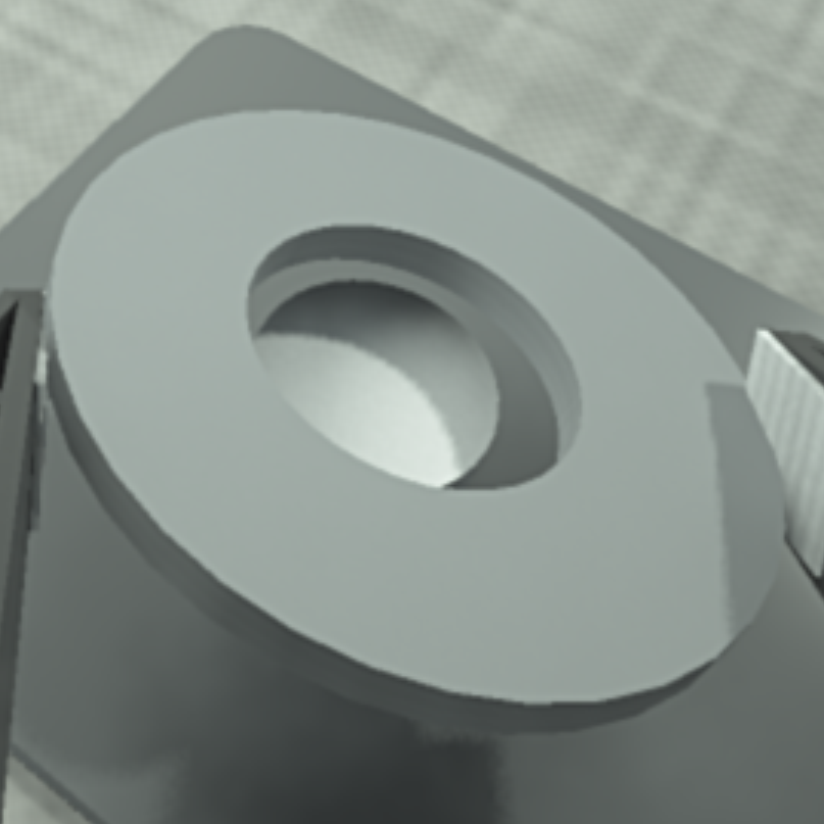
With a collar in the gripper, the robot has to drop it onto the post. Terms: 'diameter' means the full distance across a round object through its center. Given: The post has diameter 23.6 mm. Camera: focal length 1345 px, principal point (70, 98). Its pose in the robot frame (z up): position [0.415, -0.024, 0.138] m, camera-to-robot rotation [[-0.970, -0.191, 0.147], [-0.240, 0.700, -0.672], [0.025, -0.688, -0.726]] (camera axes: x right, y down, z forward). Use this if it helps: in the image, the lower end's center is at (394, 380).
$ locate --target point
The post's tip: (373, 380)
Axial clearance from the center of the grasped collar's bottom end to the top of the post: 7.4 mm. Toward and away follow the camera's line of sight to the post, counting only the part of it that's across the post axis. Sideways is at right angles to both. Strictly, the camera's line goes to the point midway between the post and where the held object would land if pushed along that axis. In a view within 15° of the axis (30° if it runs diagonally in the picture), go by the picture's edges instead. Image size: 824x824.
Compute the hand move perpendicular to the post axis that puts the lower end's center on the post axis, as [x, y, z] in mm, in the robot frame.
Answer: [0.9, -4.5, 0.0]

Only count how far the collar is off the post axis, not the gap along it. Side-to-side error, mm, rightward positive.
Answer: 1.8 mm

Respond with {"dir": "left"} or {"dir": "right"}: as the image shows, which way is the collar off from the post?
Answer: {"dir": "right"}

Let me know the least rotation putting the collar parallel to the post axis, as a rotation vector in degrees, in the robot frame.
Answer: [-11, 7, 0]

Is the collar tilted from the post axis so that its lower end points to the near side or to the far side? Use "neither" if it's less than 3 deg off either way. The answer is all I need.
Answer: near side

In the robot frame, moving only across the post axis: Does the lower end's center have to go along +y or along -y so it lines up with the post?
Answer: -y

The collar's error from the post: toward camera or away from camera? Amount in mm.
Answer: Toward camera, 4.2 mm.

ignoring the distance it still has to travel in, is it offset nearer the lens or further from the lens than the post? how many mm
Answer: nearer the lens, 4.2 mm

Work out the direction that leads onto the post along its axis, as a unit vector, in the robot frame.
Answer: [0.00, 0.00, -1.00]
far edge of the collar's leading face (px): (457, 184)
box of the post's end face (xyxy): [250, 279, 498, 494]
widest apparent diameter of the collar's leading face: 772 px
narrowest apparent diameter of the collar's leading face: 510 px
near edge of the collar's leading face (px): (299, 677)
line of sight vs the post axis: 34 deg
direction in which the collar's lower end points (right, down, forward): [-0.20, 0.78, 0.60]
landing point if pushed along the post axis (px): (378, 422)
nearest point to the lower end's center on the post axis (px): (388, 336)
